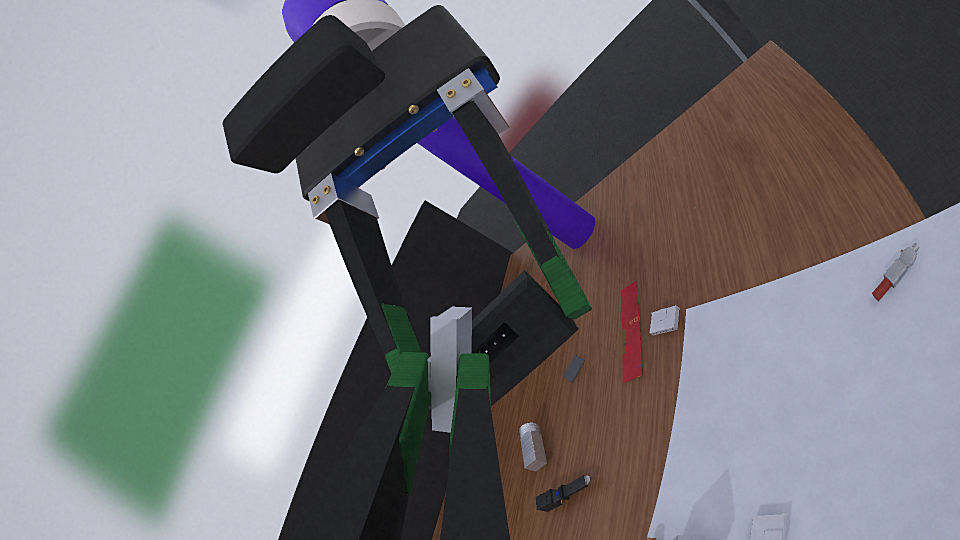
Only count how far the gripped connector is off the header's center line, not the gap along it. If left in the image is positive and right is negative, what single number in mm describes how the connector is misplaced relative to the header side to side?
+5.8 mm
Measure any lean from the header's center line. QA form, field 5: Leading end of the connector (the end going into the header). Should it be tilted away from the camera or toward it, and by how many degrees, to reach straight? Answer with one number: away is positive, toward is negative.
-5°
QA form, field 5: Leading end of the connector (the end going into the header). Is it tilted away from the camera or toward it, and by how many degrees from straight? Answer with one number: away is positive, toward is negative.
5°
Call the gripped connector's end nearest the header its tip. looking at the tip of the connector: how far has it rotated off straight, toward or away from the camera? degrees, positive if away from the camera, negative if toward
+5°
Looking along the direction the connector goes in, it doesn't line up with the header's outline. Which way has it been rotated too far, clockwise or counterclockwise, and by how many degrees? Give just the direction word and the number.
counterclockwise 44
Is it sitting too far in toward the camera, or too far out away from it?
Too far in toward the camera
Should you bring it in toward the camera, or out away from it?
Out away from it
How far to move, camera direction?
2.1 mm away from the camera.
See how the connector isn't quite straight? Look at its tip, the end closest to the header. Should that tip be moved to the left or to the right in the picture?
Left
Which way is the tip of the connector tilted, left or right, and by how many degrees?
Right, 7 degrees
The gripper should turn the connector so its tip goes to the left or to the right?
So the tip goes to the left.
